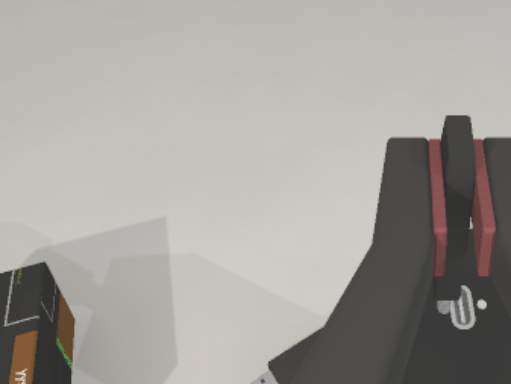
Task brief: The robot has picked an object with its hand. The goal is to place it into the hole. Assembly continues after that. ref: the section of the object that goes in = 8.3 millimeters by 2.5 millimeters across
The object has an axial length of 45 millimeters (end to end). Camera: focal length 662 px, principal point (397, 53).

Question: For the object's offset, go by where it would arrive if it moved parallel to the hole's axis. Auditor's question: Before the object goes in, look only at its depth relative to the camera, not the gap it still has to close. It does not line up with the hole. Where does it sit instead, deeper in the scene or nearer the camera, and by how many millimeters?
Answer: Nearer the camera, 2.8 mm

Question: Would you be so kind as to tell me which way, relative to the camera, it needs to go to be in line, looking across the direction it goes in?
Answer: Away from the camera

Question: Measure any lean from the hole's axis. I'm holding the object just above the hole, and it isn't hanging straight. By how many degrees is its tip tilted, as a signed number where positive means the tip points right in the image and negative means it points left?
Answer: -2°

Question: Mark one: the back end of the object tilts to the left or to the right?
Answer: right

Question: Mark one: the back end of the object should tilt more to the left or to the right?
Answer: left

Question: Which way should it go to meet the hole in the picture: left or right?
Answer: Right

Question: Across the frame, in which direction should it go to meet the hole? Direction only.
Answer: right
